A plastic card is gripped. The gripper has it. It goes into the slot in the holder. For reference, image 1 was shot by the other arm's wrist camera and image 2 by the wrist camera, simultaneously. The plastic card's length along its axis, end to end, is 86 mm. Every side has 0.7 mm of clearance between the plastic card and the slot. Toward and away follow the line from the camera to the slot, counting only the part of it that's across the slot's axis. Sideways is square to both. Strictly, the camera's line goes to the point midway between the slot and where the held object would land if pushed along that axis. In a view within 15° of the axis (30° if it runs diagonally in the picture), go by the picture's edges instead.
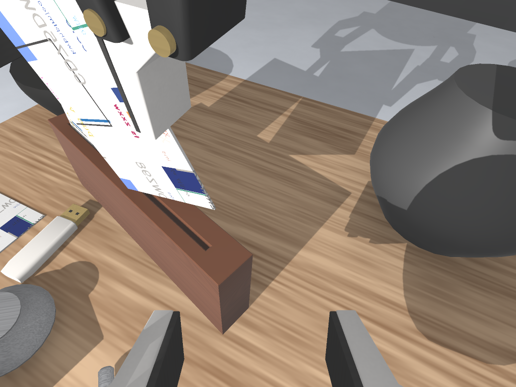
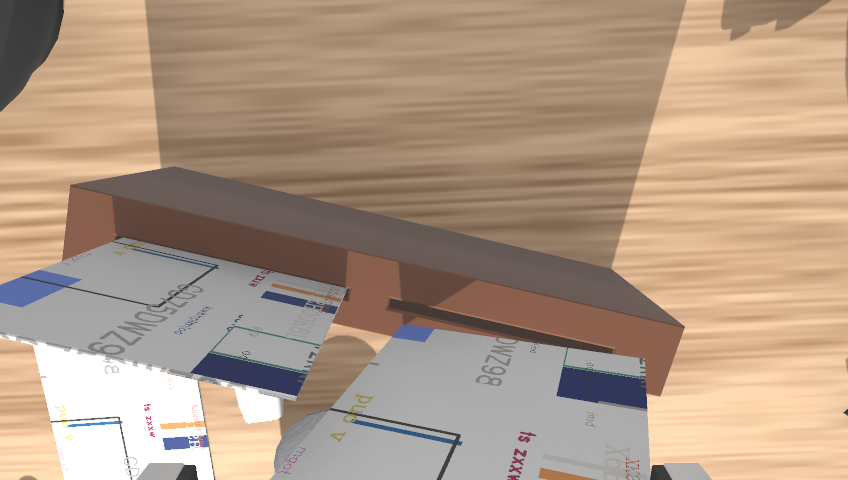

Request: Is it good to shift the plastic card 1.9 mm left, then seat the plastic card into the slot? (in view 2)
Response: No. Tilt the plastic card's rear end 20° right, pivoting on its leading end. Turn it 13° clockwise, as seen from its rear end. Then make that move, and guide it straight in.
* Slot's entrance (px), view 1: (166, 210)
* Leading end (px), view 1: (167, 197)
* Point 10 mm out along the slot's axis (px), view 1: (162, 195)
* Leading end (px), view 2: (515, 341)
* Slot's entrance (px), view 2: (501, 329)
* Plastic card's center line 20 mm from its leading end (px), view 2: (496, 389)
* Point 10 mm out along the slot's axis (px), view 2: (508, 345)
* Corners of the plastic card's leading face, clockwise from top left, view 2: (408, 324), (637, 357), (637, 361), (408, 328)
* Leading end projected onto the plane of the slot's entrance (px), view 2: (509, 327)
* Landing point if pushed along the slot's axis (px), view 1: (170, 211)

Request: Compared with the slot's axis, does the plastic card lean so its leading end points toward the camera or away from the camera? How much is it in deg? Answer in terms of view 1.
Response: 12° toward
